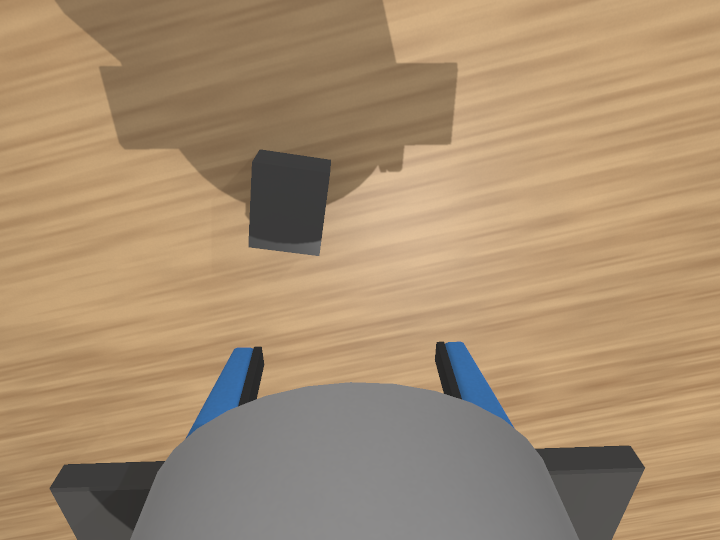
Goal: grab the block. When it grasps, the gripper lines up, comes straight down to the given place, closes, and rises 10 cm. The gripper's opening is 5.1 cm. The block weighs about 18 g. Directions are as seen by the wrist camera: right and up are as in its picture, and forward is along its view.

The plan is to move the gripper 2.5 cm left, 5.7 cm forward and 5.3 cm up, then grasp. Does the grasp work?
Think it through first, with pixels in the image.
Open fingertips: [231, 203] and [352, 201]
Their height above the table: 0.6 cm
Way in: clear.
The fingers overlap it by 1.2 cm from their tips.
Width at the pads: 3.0 cm
Once gripped, the pads press on it about 10° from head-on.
Weight: about 18 g
Center of mass: [289, 203], 0.1 cm horizontally from the middle of where it's gripped
The pads can hold that.
Answer: Yes.

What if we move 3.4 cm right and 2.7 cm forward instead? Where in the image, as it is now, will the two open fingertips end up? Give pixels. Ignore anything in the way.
[376, 340] and [518, 337]

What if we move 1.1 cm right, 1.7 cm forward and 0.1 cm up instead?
[307, 342] and [459, 338]

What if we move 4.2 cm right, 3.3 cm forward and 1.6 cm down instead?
[397, 381] and [534, 377]

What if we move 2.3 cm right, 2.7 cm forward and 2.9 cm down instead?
[344, 421] and [486, 416]

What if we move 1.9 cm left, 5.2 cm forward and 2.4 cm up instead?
[244, 272] and [368, 269]

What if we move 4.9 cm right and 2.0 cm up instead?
[428, 287] and [599, 283]

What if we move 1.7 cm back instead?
[249, 366] and [445, 360]
